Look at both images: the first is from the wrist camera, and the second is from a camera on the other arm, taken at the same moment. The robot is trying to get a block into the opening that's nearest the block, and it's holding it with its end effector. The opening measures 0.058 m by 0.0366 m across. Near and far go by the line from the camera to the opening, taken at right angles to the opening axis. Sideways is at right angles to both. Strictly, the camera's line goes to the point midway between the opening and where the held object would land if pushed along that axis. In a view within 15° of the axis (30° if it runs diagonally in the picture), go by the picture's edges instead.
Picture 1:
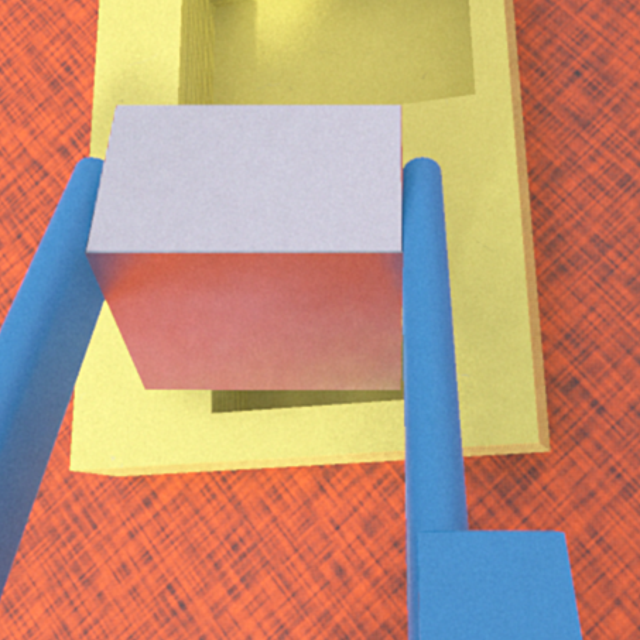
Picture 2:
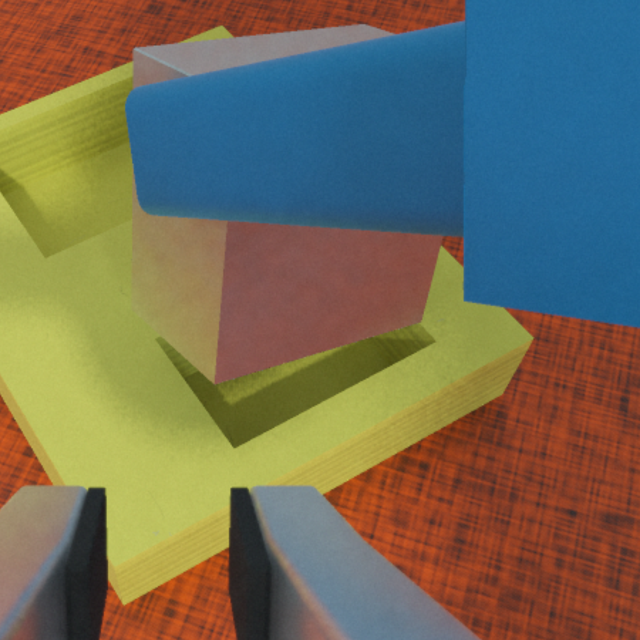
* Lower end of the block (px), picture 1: (278, 321)
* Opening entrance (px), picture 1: (323, 329)
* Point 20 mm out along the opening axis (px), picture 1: (296, 312)
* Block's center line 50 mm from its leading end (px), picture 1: (254, 190)
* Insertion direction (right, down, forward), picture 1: [0.25, 0.30, 0.92]
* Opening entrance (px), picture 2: (294, 340)
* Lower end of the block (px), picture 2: (276, 316)
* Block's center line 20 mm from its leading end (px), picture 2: (287, 233)
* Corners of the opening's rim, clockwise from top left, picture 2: (154, 338), (347, 245), (436, 341), (234, 448)
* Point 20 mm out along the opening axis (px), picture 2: (303, 285)
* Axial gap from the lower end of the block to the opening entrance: 13.6 mm
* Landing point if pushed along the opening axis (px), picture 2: (272, 352)
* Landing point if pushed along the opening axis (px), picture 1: (297, 332)
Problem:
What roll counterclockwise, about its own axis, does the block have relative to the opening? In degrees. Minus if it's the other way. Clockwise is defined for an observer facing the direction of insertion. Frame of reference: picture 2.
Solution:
0
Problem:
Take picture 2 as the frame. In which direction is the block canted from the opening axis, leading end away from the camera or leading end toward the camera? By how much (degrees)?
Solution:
Toward, 23°
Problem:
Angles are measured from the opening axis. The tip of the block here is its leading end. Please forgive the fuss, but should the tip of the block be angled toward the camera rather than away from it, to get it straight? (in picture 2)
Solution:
No
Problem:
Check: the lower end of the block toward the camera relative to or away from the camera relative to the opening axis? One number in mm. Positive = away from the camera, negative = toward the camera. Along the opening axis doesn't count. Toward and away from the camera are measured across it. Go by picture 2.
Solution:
-4.5
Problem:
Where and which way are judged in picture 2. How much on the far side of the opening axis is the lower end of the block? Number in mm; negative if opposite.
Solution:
-4.5
